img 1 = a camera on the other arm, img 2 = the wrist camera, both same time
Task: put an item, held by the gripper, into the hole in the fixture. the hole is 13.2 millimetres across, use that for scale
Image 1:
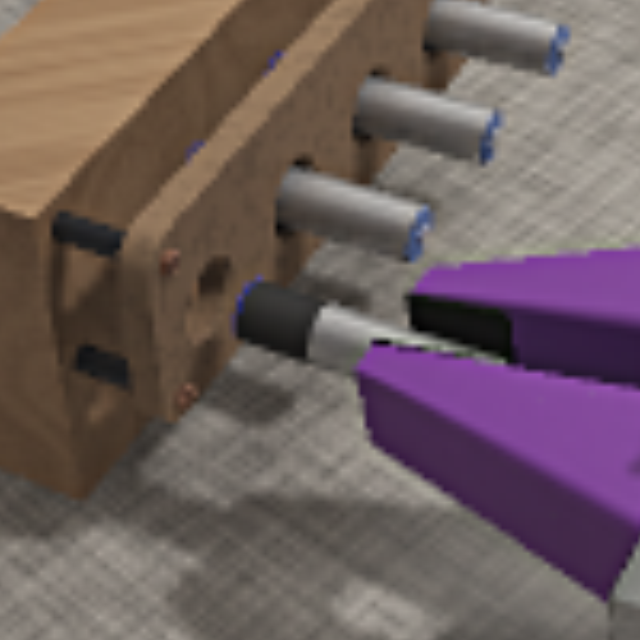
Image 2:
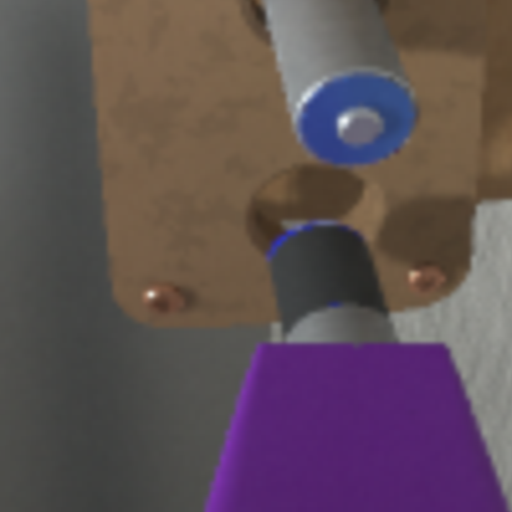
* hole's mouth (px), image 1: (210, 300)
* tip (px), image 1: (247, 309)
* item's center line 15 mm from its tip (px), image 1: (329, 337)
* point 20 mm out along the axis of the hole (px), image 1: (317, 336)
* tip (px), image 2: (319, 256)
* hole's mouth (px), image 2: (315, 216)
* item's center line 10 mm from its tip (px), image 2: (334, 317)
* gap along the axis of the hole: 7 mm
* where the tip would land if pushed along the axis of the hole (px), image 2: (309, 217)
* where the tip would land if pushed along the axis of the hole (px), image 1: (209, 296)
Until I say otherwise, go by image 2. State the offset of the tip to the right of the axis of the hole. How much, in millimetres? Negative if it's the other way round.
-1
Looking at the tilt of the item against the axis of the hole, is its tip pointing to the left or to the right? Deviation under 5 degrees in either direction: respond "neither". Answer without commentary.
neither
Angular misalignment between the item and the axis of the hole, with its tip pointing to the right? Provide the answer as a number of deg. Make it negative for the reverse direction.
0
